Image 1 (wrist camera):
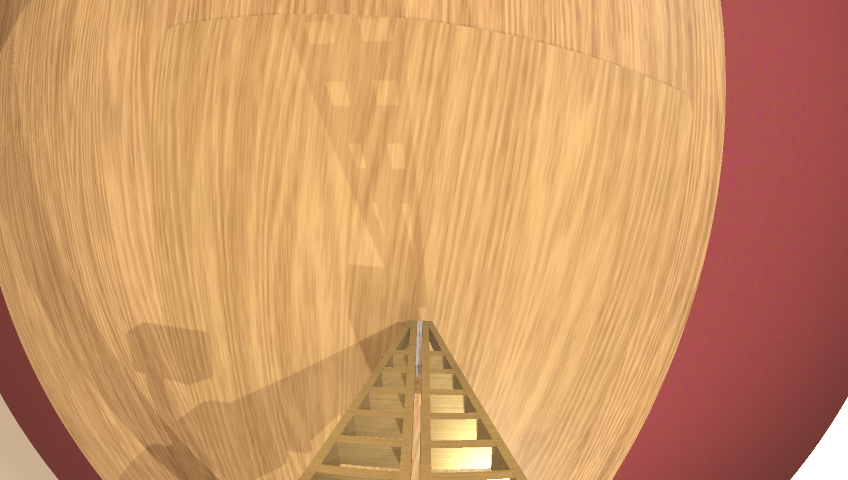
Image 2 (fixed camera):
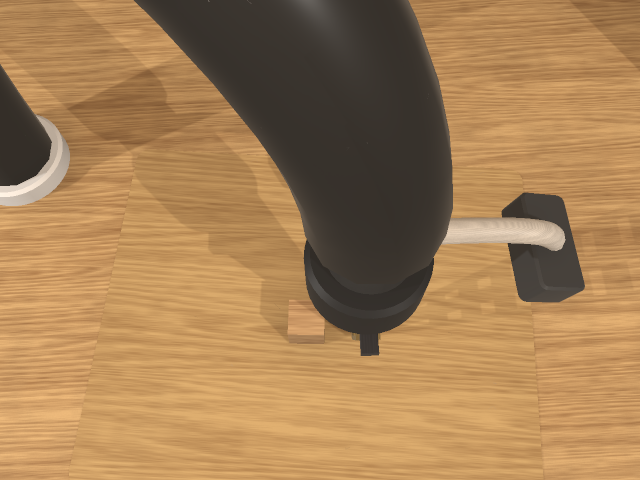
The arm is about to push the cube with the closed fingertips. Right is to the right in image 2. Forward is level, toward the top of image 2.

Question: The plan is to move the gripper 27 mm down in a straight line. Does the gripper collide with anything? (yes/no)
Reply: yes
